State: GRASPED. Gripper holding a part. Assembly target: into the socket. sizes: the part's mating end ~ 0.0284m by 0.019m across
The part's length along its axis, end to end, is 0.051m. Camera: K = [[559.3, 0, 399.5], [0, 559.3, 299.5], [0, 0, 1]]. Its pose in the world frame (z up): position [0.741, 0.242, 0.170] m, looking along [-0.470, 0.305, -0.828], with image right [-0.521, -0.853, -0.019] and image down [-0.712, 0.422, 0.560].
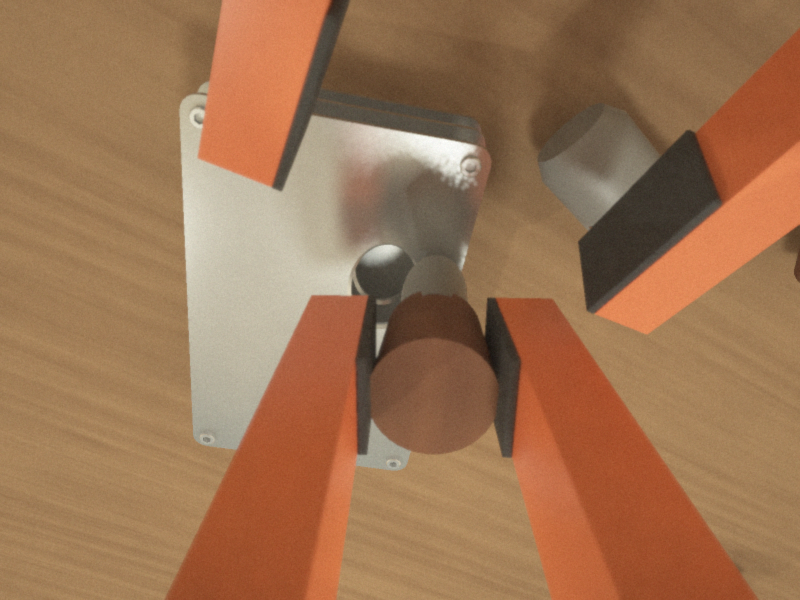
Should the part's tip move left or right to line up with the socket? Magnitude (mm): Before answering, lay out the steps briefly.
Leading end at (434, 290), socket at (383, 288)
Gap along the axis ≈ 3.4 mm
Pushed straight in, it lands at (433, 284)
Its miss has a component of 50.3 px right
Scale that way ≈ 3.29 px/mm
Offset = 50.3 / 3.29 = 15.3 mm
Final answer: Left, 15.3 mm
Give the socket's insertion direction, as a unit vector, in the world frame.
[0.00, 0.00, -1.00]
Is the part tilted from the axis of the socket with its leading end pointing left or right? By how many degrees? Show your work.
Leading end at (434, 290)
50 mm back along its center line: (432, 396)
If it were straight, that would be at (441, 412)
The difference has a component of 9.6 px left
At about 4.52 px/mm, that's 9.6 / 4.52 = 2.1 mm
Its rear end leans asin(2.1 / 50) = 2° that way, so its leading end points right
Final answer: Right, 2 degrees
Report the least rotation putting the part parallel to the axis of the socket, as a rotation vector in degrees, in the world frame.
[-1, -6, 0]
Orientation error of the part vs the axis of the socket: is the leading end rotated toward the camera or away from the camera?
Away
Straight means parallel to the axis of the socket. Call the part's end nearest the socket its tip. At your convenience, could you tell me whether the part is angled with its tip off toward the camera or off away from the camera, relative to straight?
Away
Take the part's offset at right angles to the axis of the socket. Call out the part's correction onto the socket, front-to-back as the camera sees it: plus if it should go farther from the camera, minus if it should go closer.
+1.6 mm
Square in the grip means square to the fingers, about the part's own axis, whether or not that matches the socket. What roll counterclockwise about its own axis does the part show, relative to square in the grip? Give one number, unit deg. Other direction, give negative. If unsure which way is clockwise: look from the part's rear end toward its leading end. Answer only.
-1
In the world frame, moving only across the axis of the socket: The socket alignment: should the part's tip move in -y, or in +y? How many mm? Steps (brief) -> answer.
Move right ≈ -15.3 mm, along [-0.52, -0.85, 0.00]
Move away from the camera ≈ 1.6 mm, along [-0.85, 0.52, 0.00]
y: -15.3 × -0.85 + 1.6 × 0.52 = 13.8 mm
Final answer: +y, 13.8 mm
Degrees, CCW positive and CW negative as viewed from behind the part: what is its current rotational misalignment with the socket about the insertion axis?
8°
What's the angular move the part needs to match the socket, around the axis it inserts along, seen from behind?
8 degrees clockwise
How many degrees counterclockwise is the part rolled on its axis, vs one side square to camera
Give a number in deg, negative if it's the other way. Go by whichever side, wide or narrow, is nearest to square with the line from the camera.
-3
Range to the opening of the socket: 17.1 cm
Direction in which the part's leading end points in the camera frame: [0.06, -0.48, 0.88]
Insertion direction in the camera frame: [0.02, -0.56, 0.83]
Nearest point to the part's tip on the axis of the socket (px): (383, 294)
